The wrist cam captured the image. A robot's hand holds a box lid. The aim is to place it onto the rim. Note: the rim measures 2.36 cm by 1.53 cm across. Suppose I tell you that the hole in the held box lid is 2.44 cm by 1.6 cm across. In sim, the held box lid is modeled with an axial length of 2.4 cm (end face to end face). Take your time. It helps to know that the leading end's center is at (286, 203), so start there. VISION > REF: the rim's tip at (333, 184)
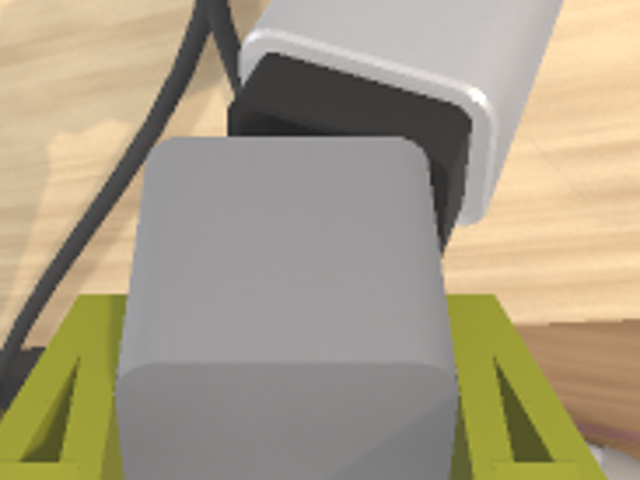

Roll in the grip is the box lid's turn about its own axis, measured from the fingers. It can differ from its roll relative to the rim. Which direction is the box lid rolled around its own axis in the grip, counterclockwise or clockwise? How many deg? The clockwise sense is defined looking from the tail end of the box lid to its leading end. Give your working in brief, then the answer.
Across its leading end, its midline runs from (148, 203) to (424, 203)
Square in the fingers, that would run from (148, 203) to (424, 203)
So it's rolled about 0°
=> 0°
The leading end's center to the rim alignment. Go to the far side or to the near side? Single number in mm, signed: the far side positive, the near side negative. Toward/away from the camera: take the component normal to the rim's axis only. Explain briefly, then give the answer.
Leading end at (286, 203), rim at (333, 184)
Gap along the axis ≈ 5.6 mm
Pushed straight on, it lands at (308, 165)
Its miss has a component of 3.8 px to the near side
Scale that way ≈ 6.59 px/mm
Offset = 3.8 / 6.59 = 0.6 mm
=> 0.6
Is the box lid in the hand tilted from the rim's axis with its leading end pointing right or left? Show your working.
Leading end at (286, 203)
20 mm back along its center line: (286, 389)
If it were straight, that would be at (194, 370)
The difference has a component of 90.6 px right
At about 12.1 px/mm, that's 90.6 / 12.1 = 7.5 mm
Its tail end leans asin(7.5 / 20) = 22° that way, so its leading end points left
=> Left
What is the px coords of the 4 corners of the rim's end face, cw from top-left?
(226, 95), (451, 163), (440, 273), (229, 202)
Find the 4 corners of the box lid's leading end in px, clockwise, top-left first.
(143, 133), (430, 133), (419, 268), (154, 268)
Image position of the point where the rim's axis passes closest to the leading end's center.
(312, 223)
